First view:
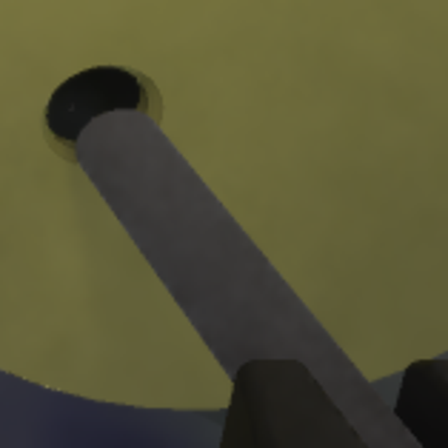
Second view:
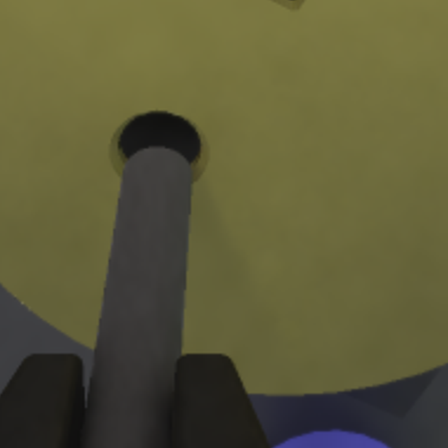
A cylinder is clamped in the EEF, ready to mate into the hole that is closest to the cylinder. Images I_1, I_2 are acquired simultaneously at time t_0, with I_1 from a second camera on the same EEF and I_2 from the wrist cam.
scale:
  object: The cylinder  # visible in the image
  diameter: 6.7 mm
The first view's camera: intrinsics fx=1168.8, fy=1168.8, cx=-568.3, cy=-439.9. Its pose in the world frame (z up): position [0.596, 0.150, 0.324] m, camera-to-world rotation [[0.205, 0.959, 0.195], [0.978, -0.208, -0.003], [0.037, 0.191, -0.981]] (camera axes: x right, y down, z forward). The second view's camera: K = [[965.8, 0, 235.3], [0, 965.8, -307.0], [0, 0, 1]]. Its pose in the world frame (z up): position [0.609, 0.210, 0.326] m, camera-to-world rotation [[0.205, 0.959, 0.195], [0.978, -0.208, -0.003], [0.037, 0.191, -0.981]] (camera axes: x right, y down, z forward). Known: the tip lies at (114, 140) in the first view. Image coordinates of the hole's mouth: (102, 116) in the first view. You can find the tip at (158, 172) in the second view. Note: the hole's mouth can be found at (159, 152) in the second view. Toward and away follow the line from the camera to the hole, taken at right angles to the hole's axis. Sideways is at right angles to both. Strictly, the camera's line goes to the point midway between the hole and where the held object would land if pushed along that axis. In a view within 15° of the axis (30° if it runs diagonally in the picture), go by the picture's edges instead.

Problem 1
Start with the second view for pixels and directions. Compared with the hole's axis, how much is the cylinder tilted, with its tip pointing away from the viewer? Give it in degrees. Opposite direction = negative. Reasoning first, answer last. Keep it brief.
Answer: If it were straight, the cylinder would be seen about 42° from end-on
It's seen about 42° from end-on
Its tail end leans 42 - 42 = 0°
=> 0

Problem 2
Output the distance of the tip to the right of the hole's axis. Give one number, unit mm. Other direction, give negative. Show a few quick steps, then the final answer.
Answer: Tip at (158, 172), hole at (159, 152)
Gap along the axis ≈ 1.8 mm
Pushed straight in, it lands at (159, 158)
Its miss has a component of 0.9 px to the right
Scale that way ≈ 10.26 px/mm
Offset = 0.9 / 10.26 = 0.1 mm
=> 0.1
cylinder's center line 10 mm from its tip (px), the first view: (193, 243)
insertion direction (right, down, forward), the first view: [0.00, -0.26, 0.97]
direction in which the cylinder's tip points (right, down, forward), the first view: [0.00, -0.26, 0.97]
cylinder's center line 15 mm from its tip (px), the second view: (143, 309)
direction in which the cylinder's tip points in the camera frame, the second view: [0.00, -0.26, 0.97]
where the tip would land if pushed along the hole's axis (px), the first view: (101, 123)

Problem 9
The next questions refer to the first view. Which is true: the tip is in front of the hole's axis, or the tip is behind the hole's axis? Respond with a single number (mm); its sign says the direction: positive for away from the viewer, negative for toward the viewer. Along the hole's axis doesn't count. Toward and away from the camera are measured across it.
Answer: 0.5
